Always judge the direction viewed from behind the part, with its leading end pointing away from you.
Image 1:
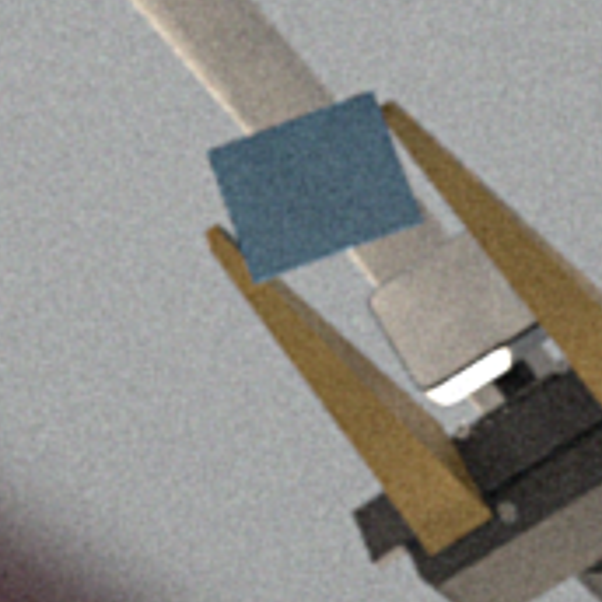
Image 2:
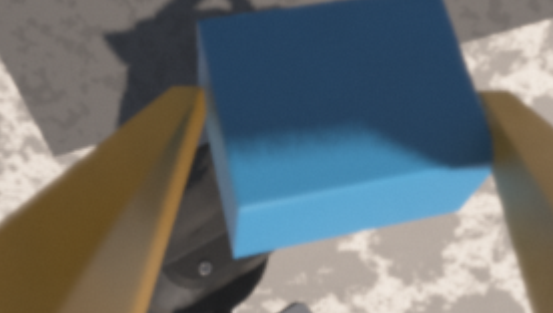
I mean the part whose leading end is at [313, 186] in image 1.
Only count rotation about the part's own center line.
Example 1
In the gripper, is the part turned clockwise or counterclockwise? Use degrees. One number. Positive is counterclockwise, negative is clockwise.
15.2
